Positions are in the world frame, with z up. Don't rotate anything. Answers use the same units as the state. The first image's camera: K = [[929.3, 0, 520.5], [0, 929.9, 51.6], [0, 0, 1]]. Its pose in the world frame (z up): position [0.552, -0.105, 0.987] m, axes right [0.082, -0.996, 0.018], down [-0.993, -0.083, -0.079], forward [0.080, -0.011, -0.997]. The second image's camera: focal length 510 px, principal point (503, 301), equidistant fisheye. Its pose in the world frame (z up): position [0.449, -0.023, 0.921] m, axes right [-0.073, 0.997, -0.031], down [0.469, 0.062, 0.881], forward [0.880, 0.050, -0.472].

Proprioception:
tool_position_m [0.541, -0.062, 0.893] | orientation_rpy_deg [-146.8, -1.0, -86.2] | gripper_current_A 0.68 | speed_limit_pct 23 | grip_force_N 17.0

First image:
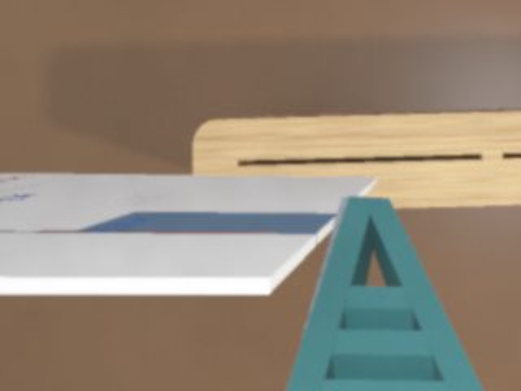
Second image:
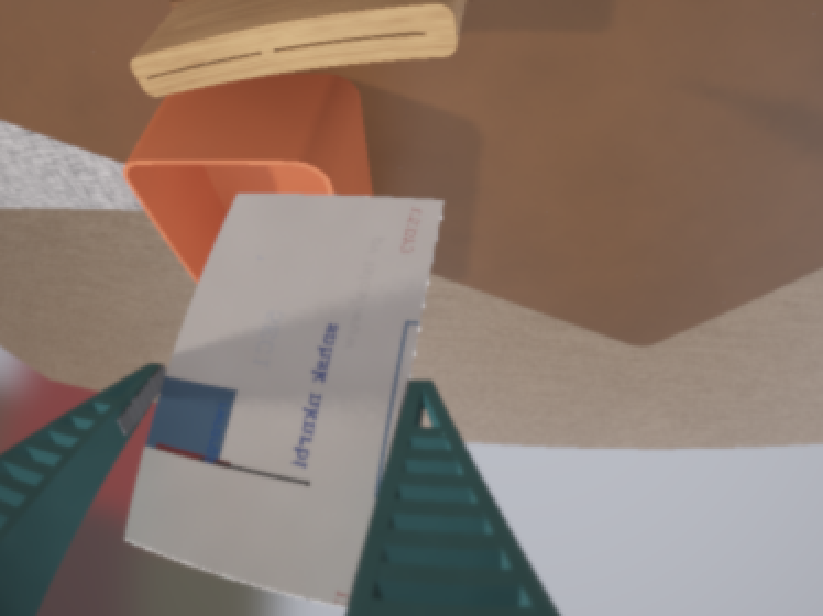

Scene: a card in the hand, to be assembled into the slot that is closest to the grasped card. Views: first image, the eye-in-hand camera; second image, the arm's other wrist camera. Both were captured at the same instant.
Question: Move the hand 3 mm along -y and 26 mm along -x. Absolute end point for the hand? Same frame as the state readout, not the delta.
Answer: [0.515, -0.065, 0.893]
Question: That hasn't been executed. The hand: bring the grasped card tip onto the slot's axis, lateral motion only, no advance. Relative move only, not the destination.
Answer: [0.001, -0.014, 0.000]
